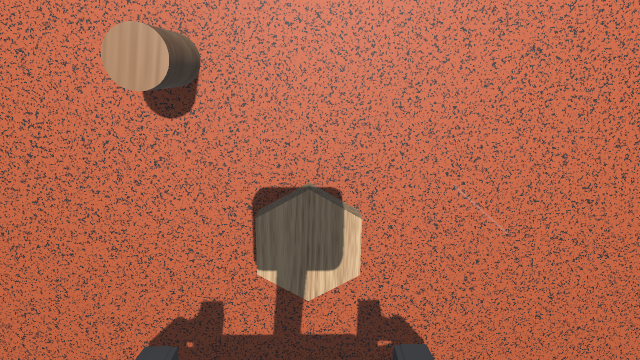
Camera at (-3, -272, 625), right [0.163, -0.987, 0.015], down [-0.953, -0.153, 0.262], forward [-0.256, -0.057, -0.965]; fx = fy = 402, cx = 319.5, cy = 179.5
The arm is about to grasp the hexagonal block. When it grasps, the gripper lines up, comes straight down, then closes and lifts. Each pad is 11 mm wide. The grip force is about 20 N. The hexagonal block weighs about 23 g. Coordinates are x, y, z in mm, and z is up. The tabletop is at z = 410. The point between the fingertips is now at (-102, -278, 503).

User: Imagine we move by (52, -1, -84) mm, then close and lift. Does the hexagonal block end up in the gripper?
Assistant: No.

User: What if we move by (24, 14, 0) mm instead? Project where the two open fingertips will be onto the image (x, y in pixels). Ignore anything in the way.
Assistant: (144, 293) and (368, 291)

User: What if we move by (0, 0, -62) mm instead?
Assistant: (218, 274) and (369, 273)

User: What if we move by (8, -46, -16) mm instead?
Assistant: (312, 329) and (503, 328)

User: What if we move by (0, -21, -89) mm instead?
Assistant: (266, 256) and (399, 255)

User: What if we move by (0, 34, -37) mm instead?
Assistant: (128, 291) and (301, 290)
